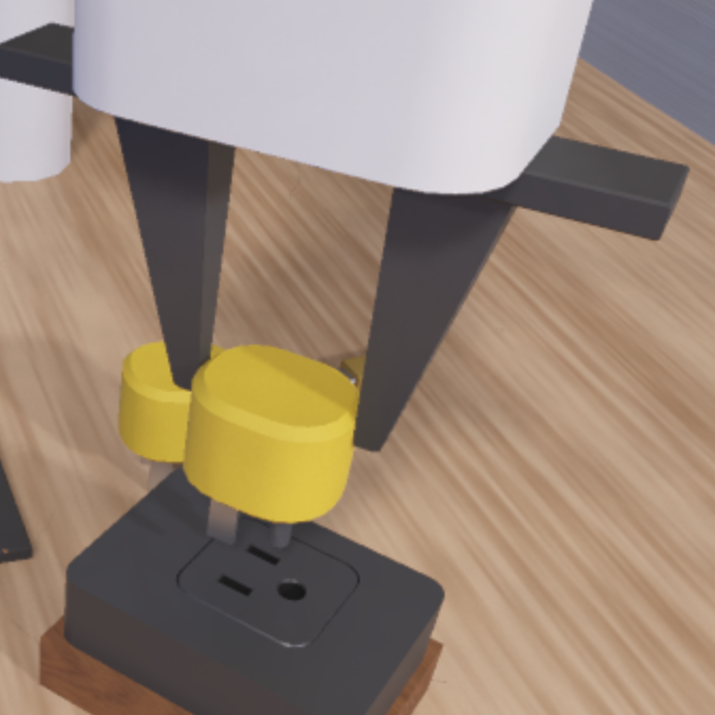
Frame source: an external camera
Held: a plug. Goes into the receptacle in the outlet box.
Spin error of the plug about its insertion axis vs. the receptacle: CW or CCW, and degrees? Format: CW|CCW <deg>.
CCW 5
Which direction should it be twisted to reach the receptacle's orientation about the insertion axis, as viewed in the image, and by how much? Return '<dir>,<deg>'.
clockwise,5
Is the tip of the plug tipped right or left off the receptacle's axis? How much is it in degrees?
0°
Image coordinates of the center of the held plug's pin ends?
(253, 532)
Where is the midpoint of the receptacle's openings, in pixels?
(268, 578)
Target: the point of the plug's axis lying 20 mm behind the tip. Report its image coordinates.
(266, 460)
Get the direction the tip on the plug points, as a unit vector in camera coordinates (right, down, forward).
[-0.09, 0.75, 0.65]
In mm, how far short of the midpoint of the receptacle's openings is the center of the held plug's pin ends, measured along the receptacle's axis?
11.0 mm
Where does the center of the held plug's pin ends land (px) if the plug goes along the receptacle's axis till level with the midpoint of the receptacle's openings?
(247, 568)
